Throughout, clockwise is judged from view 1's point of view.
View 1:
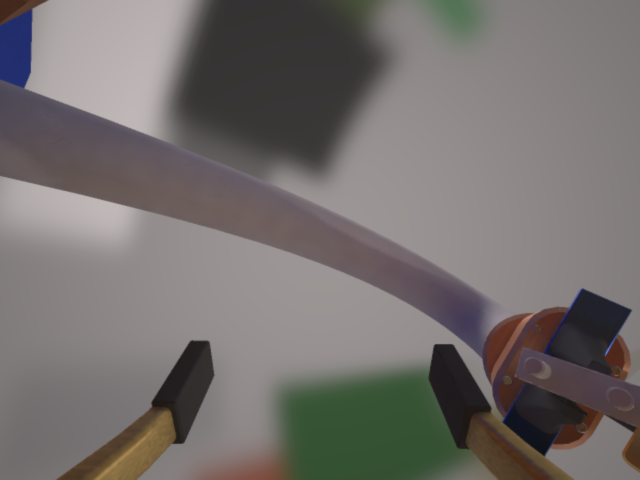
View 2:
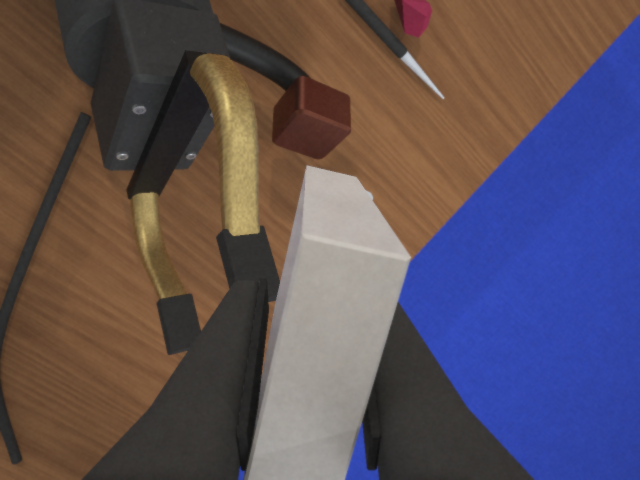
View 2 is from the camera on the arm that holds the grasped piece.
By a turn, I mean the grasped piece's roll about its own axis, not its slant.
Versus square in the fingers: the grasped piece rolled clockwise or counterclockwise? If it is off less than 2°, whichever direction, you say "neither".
counterclockwise

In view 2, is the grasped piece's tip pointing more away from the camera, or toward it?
away

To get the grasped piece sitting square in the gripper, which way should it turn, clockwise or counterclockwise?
clockwise
